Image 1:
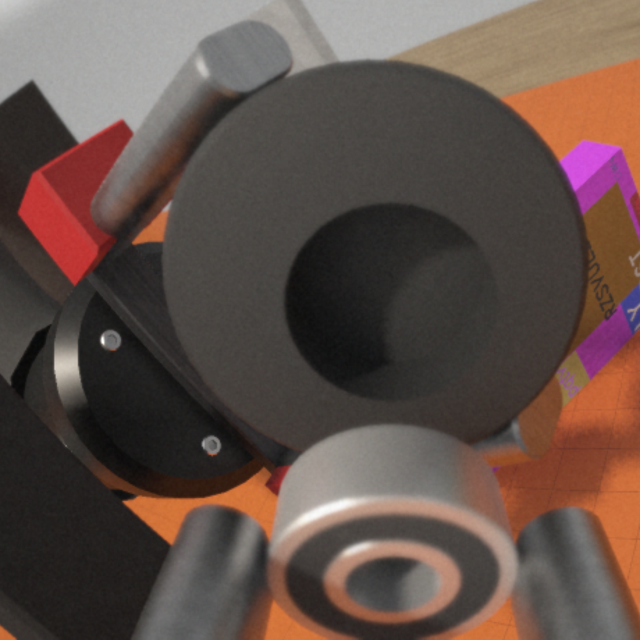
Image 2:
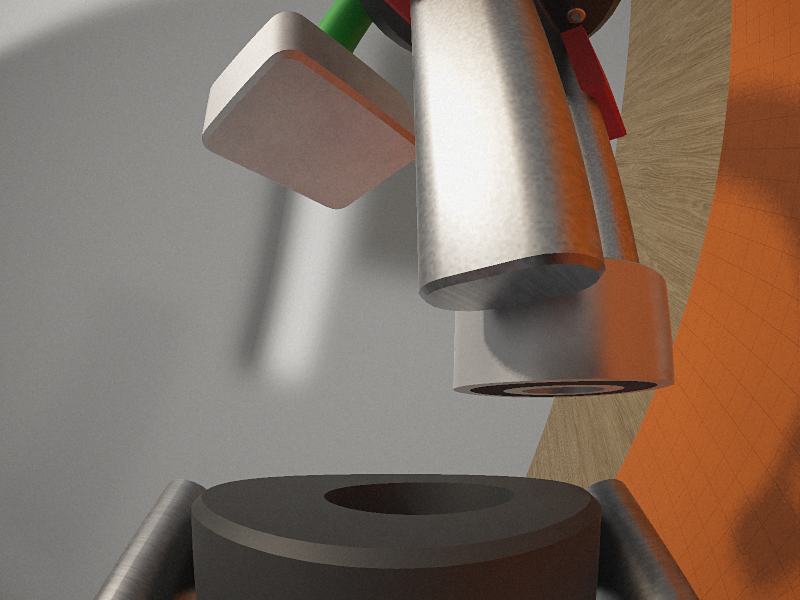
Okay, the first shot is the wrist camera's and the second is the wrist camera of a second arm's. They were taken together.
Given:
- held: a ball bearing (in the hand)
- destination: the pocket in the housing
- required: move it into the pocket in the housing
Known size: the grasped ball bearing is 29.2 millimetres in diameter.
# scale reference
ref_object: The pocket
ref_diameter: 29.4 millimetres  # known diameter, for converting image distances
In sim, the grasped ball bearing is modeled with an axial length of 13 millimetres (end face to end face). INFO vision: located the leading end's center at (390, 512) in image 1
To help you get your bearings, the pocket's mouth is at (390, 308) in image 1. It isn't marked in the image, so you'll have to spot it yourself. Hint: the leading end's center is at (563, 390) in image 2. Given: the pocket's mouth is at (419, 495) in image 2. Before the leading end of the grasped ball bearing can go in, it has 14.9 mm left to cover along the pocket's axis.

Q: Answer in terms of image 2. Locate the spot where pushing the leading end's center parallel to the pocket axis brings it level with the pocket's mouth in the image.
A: (566, 503)
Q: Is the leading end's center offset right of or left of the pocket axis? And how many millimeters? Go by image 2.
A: Right, 20.7 mm
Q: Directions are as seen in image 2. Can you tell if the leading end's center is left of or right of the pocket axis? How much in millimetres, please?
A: Right, 20.7 mm
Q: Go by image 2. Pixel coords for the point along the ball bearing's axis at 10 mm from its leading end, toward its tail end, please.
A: (562, 315)
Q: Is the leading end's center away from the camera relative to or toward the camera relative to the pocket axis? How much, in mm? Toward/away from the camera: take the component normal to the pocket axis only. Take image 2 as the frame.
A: Toward, 10.5 mm
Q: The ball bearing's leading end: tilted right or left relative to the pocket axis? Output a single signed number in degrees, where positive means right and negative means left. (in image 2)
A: -3
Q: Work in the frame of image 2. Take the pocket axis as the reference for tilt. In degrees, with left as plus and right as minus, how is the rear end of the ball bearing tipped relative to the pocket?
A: -3°
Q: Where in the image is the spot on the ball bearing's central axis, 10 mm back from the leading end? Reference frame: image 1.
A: (392, 568)
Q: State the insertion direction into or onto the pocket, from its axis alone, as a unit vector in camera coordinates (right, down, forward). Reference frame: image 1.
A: [0.00, -0.24, 0.97]
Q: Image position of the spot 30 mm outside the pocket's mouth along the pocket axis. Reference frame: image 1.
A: (388, 431)
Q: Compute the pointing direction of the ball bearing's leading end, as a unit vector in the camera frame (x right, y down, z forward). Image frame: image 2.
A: [-0.06, 0.96, -0.28]
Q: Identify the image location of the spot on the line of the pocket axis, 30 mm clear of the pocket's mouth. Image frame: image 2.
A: (418, 308)
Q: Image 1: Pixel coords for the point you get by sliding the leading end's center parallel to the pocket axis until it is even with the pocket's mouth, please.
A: (390, 448)
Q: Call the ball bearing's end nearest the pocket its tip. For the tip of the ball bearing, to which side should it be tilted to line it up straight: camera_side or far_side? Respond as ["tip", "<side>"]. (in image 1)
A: ["tip", "far_side"]
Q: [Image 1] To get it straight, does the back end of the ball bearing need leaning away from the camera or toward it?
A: Toward the camera
